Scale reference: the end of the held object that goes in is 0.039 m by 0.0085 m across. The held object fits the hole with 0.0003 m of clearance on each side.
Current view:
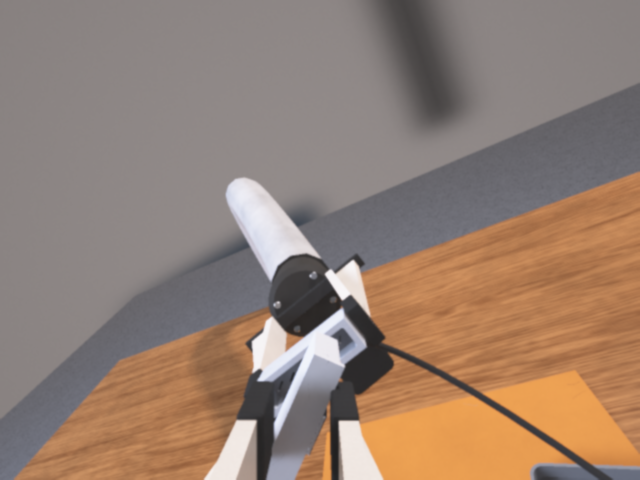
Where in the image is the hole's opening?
(308, 368)
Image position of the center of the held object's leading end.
(304, 387)
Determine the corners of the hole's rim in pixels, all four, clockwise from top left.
(260, 390), (342, 326), (357, 345), (275, 409)
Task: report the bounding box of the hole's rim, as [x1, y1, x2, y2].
[260, 326, 357, 409]
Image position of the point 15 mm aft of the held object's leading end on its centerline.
(301, 408)
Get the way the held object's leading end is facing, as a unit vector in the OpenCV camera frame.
[0.01, -0.02, 1.00]
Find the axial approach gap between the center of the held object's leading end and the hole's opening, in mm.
12
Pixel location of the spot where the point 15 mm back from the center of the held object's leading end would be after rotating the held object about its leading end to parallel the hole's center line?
(299, 407)
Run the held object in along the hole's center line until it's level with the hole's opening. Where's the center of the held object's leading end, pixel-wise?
(307, 374)
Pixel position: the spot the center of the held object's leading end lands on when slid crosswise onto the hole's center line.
(305, 380)
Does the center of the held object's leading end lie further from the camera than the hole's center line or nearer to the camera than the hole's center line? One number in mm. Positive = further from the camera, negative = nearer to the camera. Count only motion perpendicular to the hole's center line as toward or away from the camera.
2
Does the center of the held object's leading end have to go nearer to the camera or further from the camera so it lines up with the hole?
nearer
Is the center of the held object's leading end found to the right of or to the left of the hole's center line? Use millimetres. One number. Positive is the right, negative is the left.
0
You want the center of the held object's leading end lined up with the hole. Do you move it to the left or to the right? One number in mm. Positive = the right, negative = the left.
0
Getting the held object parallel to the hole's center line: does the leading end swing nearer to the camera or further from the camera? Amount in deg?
0.9° further
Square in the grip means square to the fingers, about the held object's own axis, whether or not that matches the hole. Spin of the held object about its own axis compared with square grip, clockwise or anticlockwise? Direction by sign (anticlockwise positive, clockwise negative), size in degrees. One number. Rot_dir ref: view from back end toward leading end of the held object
-23.7
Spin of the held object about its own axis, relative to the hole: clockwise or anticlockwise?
anticlockwise
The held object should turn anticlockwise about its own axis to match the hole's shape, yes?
no
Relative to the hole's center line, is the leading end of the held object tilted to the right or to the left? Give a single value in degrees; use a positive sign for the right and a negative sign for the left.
-3.0
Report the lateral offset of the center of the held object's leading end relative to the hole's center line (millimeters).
2
